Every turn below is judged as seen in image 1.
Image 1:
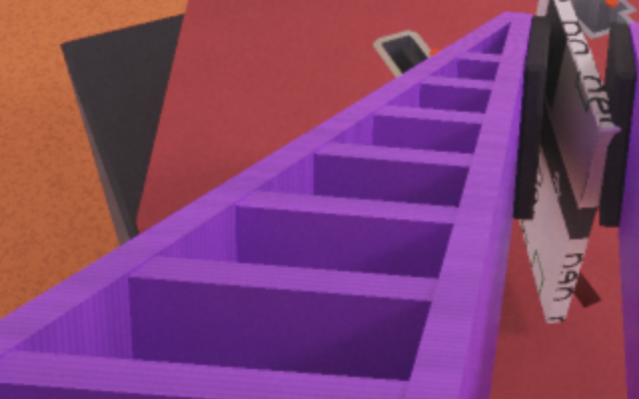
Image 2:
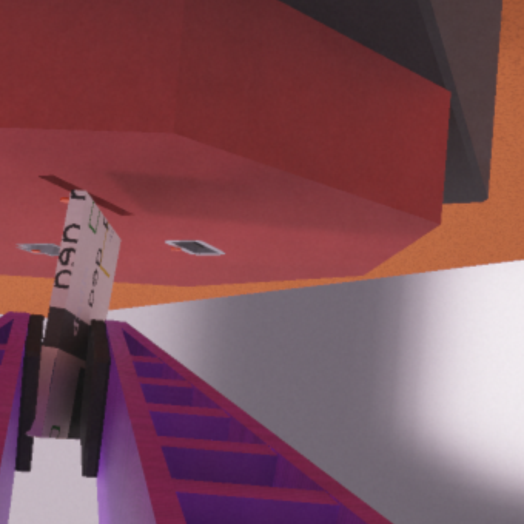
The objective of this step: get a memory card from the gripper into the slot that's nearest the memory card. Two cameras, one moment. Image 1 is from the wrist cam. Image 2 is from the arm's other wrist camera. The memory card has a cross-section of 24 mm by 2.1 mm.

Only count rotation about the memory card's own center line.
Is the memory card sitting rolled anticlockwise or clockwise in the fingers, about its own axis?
anticlockwise
